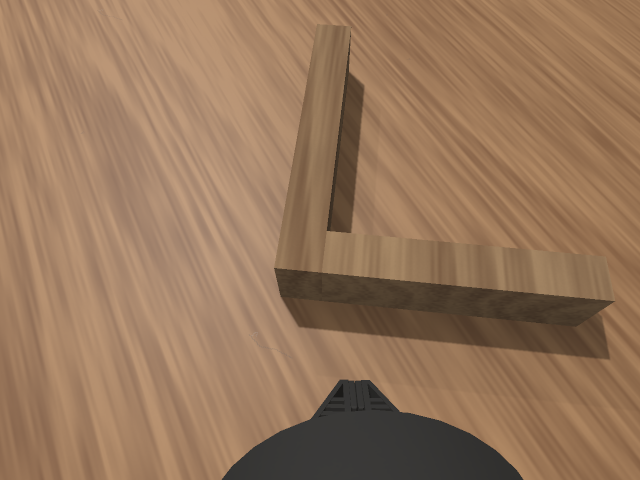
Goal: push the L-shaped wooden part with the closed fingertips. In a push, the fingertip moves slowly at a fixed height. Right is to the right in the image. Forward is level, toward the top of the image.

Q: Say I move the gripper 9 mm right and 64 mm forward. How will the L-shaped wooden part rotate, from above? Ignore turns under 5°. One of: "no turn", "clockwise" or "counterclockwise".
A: no turn
